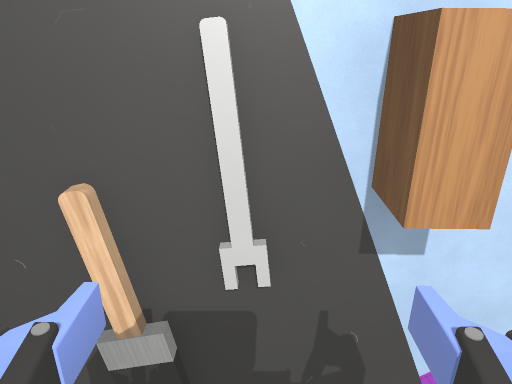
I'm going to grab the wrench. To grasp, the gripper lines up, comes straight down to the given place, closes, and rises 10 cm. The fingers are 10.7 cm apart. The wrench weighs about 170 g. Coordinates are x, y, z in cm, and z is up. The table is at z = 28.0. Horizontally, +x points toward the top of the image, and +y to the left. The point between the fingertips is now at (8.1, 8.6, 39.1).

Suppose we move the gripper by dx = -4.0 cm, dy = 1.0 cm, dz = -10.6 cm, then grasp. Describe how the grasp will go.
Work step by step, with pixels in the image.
Open fingertips: (160, 247) and (325, 249)
Their height above the table: 0.5 cm
Way in: clear.
The fingers overlap it by 0.3 cm from their tips.
Width at the pads: 3.1 cm
Once gripped, the pads press on it head-on.
Weight: about 170 g
Center of mass: (234, 181), 4.7 cm horizontally from the middle of where it's gripped
The pads can hold that.
Answer: It's held firmly, and lifts cleanly.

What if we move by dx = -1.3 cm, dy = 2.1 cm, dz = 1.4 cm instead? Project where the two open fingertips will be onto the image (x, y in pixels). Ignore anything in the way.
(28, 365) and (357, 369)

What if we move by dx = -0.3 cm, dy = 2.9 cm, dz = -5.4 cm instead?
(86, 235) and (307, 237)
